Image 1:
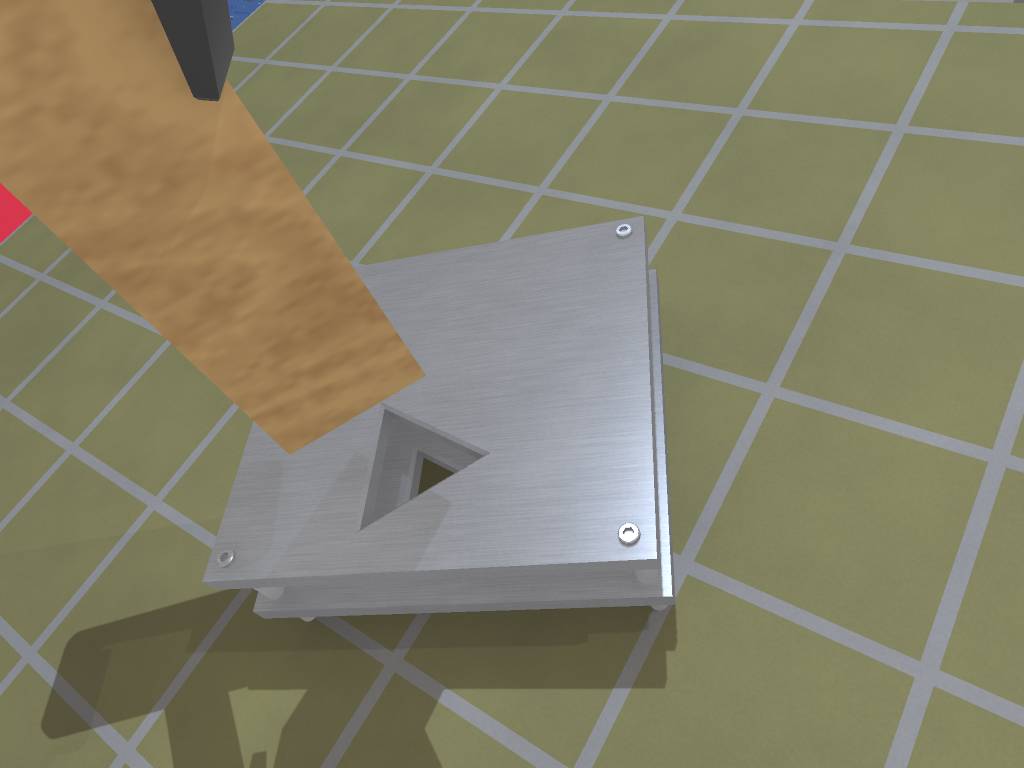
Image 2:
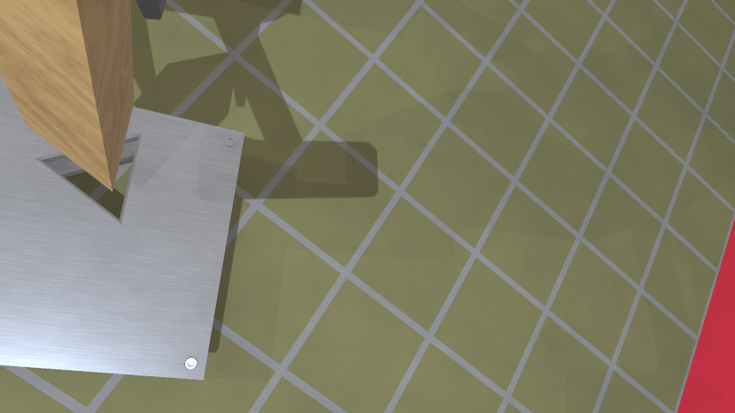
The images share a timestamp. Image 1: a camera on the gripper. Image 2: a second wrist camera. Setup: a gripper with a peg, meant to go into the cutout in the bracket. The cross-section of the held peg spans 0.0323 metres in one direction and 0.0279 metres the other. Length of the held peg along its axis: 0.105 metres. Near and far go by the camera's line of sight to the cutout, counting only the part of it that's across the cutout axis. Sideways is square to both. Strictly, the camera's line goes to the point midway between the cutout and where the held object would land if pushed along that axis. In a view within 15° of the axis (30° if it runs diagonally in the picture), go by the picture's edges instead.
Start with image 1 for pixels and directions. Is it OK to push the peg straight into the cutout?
Yes. It's lined up and straight, so push it straight in.
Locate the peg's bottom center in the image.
(346, 385)
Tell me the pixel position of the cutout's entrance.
(407, 460)
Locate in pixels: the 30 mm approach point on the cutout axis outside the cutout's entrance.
(351, 394)
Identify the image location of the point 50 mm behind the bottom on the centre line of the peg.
(204, 214)
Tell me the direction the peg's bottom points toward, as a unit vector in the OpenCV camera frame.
[0.29, 0.57, 0.77]
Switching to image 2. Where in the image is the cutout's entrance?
(100, 170)
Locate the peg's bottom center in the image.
(92, 139)
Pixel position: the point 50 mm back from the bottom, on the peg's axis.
(75, 65)
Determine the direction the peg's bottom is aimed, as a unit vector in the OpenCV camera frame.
[-0.38, 0.24, 0.89]
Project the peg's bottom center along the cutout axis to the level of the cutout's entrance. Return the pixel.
(99, 170)
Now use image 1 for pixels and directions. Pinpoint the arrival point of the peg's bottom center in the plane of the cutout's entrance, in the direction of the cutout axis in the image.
(409, 460)
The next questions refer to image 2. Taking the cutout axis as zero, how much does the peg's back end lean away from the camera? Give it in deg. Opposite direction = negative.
0
